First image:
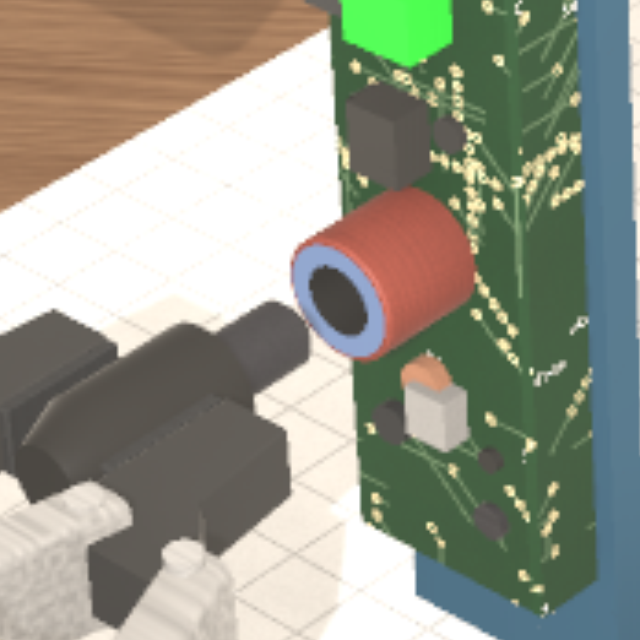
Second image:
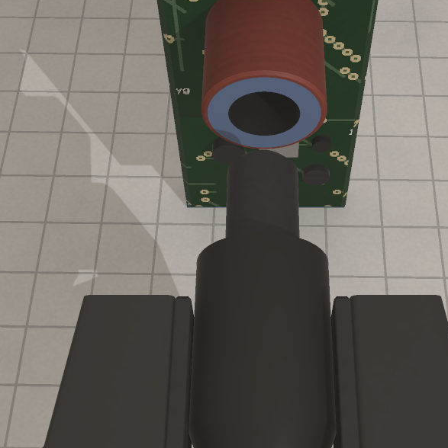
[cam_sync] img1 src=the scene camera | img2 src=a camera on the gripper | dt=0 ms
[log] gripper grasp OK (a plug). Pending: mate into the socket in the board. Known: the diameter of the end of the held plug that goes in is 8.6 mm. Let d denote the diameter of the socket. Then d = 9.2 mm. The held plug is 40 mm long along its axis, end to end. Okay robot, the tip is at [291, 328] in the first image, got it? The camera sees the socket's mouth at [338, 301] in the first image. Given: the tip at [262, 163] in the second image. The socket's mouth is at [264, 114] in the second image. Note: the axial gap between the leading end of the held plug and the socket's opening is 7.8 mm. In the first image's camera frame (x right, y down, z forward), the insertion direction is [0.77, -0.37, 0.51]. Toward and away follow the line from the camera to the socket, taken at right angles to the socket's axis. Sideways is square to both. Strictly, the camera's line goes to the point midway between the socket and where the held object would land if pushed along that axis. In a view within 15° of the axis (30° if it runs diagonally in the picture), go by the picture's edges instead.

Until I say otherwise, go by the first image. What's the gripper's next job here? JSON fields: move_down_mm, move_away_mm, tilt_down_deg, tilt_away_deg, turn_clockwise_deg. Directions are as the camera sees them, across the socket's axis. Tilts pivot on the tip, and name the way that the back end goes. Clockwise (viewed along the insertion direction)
{"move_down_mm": 0.2, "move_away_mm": -0.1, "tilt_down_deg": 0, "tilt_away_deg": 0, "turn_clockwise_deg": 0}
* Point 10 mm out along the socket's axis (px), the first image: [279, 338]
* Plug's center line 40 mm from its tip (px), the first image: [45, 483]
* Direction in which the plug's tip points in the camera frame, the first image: [0.77, -0.37, 0.51]
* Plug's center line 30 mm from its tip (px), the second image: [262, 402]
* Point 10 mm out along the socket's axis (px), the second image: [264, 179]
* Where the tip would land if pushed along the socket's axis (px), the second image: [262, 113]
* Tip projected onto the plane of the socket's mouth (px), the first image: [337, 299]
